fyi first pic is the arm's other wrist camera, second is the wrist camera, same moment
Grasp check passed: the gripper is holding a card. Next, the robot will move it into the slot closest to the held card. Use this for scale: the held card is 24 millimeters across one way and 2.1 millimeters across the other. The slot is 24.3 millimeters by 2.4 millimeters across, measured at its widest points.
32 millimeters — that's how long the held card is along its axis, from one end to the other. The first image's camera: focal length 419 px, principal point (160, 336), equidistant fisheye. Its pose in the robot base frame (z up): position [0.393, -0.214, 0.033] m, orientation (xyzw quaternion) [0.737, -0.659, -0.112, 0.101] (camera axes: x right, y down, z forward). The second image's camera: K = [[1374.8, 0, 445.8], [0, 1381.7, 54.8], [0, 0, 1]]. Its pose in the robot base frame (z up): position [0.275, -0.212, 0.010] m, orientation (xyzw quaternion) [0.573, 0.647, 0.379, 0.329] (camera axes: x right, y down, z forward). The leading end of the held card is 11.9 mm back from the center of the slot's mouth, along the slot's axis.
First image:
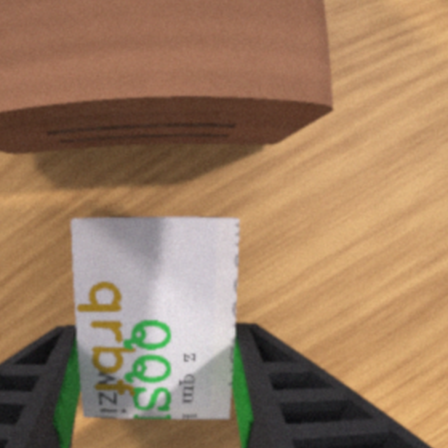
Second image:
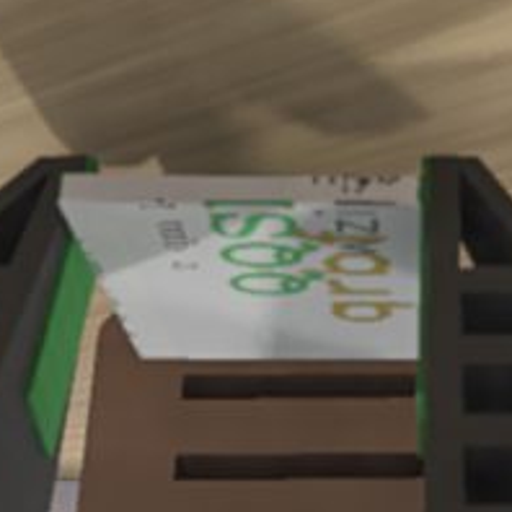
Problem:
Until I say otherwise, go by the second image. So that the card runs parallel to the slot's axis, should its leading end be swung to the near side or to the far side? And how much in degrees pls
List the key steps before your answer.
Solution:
If it were straight, the card would be seen about 19° from end-on
It's seen about 20° from end-on
Its tail end leans 20 - 19 = 1° to the far side, so its leading end points to the near side
=> far side, 1°
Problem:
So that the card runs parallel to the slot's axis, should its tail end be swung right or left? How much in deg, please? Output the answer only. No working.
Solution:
left, 1°
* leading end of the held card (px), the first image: (154, 216)
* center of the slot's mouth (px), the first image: (142, 136)
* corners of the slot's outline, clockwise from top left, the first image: (57, 140), (229, 134), (227, 137), (61, 143)
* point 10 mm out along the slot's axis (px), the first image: (144, 204)
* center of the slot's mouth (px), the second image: (310, 386)
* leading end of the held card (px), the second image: (281, 347)
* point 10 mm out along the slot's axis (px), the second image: (300, 353)
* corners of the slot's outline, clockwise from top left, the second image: (182, 374), (439, 372), (439, 397), (180, 400)
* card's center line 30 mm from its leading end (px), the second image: (243, 200)
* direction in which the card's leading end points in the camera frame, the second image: [-0.02, 0.51, 0.86]
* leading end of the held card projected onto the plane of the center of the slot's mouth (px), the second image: (294, 386)
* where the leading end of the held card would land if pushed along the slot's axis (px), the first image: (153, 135)
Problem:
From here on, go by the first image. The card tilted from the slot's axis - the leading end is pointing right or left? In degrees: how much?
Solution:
right, 1°
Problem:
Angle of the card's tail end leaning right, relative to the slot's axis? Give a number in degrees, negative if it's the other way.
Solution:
-1
